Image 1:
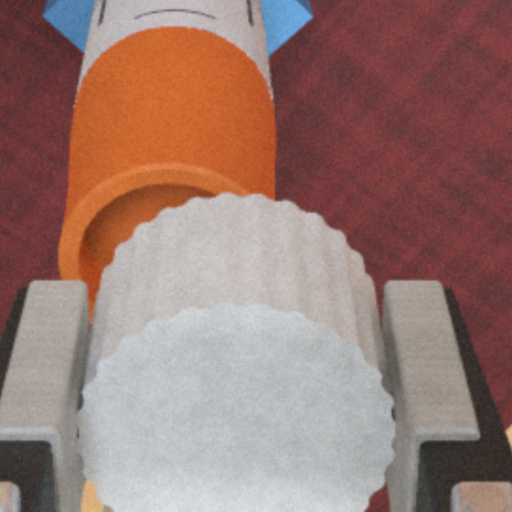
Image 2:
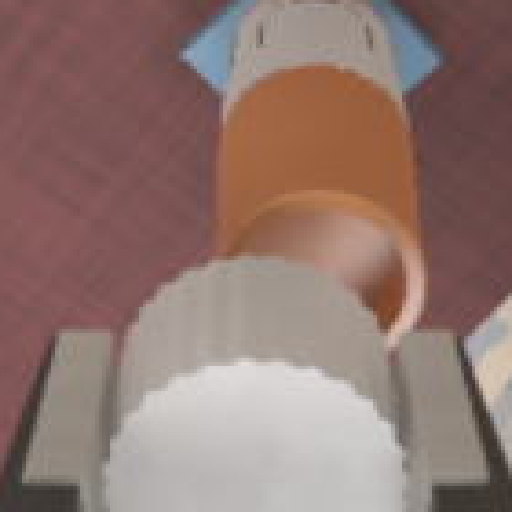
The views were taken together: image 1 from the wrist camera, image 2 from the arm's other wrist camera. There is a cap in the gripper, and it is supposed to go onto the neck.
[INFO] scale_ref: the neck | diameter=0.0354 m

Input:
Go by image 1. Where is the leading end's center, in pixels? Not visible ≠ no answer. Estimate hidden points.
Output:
(236, 315)
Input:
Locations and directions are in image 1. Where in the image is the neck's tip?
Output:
(169, 262)
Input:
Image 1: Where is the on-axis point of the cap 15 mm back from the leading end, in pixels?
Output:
(236, 381)
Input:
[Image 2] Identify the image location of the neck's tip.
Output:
(320, 287)
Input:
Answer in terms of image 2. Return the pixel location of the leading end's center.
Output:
(255, 371)
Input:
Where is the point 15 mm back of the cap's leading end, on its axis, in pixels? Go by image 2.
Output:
(255, 435)
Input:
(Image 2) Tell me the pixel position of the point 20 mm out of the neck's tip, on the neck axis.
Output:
(322, 359)
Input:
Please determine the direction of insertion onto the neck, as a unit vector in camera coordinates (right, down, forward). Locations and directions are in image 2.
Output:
[0.03, -0.38, 0.92]
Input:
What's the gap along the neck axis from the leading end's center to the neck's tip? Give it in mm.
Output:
19 mm
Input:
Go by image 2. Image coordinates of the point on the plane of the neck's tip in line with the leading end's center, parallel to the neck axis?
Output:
(258, 303)
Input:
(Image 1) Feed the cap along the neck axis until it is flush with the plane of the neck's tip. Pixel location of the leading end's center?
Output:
(232, 244)
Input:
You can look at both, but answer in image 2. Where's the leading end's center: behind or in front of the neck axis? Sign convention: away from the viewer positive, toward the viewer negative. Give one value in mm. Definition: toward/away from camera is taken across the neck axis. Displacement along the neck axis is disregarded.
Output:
3
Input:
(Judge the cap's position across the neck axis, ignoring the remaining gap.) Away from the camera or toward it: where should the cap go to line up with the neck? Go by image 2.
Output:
Toward it
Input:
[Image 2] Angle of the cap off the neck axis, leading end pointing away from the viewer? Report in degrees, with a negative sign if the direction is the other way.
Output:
0
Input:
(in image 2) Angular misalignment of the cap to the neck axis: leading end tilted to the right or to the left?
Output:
left
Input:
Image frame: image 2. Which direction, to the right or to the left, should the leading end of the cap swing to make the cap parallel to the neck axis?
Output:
right
